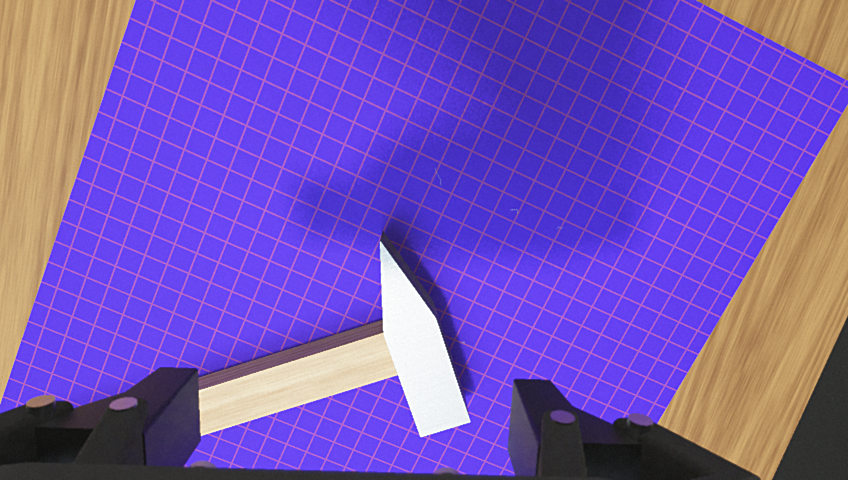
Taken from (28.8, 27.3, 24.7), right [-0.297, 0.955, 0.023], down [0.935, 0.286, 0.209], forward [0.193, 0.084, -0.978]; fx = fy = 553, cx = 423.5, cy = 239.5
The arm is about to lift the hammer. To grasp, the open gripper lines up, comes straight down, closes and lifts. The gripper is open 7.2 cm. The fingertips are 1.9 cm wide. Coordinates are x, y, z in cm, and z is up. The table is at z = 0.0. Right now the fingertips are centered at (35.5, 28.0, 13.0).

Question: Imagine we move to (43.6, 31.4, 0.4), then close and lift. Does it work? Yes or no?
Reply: No

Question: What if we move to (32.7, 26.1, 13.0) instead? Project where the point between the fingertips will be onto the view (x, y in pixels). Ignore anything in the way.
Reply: (305, 275)

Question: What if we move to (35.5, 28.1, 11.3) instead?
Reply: (363, 378)

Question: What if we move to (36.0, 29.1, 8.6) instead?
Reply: (397, 360)
